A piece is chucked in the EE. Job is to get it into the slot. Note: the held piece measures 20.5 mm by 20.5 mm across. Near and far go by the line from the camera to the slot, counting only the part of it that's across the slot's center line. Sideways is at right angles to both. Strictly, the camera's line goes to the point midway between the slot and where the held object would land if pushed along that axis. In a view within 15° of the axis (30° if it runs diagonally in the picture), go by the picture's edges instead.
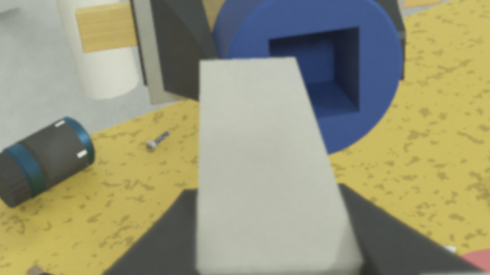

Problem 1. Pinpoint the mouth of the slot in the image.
(315, 77)
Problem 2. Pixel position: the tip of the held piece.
(248, 102)
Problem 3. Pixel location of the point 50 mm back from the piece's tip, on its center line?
(264, 220)
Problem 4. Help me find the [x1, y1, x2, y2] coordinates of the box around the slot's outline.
[268, 26, 359, 125]
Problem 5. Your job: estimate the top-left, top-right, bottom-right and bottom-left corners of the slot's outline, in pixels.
(268, 39), (359, 26), (359, 112), (274, 125)
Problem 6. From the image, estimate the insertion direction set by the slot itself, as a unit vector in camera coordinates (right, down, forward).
[-0.14, -0.50, 0.85]
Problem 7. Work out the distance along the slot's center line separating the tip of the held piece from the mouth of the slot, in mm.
8.7 mm
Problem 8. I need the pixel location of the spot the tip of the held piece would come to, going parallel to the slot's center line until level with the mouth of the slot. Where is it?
(242, 88)
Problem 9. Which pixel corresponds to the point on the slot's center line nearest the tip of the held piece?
(325, 89)
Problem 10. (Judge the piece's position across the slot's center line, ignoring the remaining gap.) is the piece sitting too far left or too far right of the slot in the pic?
too far left
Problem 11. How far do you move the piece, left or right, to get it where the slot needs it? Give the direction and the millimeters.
16.3 mm right
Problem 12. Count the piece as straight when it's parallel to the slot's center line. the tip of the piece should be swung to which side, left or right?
left
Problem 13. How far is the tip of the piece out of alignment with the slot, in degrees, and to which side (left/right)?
5.9 degrees, right
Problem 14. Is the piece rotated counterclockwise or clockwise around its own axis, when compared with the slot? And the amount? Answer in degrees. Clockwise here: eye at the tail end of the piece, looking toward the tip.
Clockwise, 4.0°
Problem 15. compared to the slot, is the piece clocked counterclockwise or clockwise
clockwise
